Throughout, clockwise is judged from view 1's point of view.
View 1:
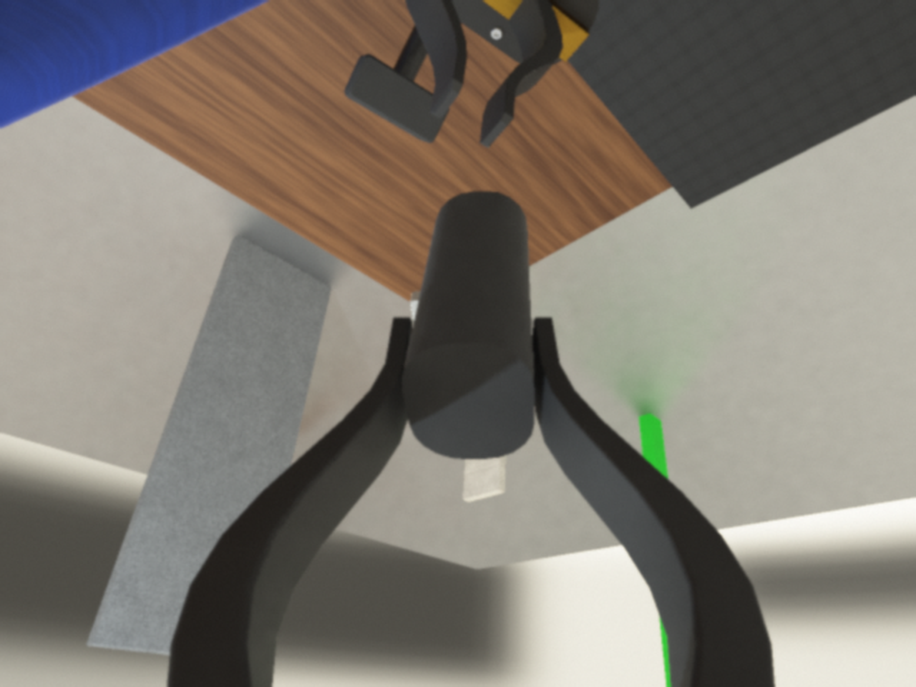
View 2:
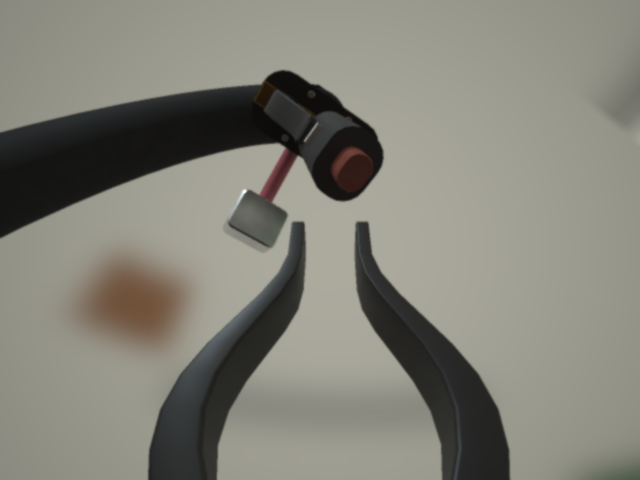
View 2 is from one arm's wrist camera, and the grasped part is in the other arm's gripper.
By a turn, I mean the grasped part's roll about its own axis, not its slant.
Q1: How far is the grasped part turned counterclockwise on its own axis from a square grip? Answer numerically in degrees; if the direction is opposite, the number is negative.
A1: 4

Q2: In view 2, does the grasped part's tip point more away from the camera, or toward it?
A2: toward
